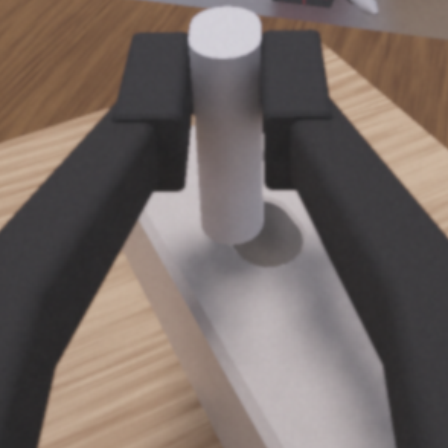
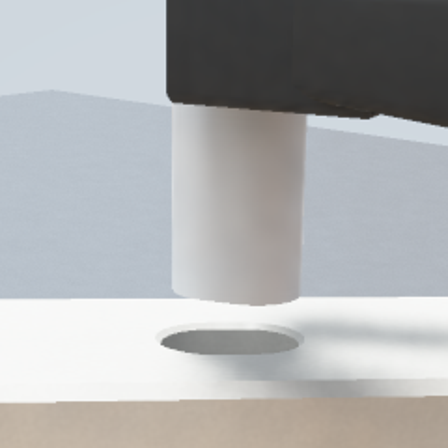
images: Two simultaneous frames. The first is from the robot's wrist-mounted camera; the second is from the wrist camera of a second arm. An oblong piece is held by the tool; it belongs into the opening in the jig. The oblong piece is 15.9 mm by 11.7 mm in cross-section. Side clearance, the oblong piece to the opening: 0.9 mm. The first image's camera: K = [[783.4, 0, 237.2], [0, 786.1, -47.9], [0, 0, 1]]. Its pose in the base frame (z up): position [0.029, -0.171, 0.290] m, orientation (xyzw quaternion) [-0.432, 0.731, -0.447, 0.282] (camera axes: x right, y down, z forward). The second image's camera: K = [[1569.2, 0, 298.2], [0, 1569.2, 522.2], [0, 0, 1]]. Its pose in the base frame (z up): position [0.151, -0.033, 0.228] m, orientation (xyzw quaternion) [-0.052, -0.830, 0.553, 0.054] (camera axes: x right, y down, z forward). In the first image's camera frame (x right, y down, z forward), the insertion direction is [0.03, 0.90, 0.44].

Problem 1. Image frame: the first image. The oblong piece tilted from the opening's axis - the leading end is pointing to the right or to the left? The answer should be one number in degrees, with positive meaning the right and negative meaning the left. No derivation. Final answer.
0

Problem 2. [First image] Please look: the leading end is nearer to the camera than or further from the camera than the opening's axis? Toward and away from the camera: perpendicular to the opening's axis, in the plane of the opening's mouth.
Nearer

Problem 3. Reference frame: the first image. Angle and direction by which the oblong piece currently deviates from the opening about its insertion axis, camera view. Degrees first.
29° clockwise

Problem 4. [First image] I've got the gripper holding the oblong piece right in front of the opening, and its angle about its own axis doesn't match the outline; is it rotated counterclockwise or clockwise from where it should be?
It's rotated 29° clockwise from where it should be.

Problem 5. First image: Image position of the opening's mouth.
(262, 229)

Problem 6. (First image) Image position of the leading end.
(232, 211)

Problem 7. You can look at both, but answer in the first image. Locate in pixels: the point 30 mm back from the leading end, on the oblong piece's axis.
(227, 80)

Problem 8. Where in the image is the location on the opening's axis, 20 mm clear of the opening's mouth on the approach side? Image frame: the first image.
(261, 148)

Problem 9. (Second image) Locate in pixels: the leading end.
(236, 291)

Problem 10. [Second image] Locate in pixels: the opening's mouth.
(230, 337)

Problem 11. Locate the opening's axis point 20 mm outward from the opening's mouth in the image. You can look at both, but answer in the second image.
(232, 180)

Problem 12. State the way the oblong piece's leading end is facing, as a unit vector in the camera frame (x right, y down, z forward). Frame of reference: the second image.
[-0.03, 0.92, 0.38]

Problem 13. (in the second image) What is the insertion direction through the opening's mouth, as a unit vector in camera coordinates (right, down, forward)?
[-0.03, 0.92, 0.38]

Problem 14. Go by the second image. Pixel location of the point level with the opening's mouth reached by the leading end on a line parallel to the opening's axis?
(235, 352)

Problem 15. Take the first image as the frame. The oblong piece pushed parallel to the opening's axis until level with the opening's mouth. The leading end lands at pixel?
(233, 242)

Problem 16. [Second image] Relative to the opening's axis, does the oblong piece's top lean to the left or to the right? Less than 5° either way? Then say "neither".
neither
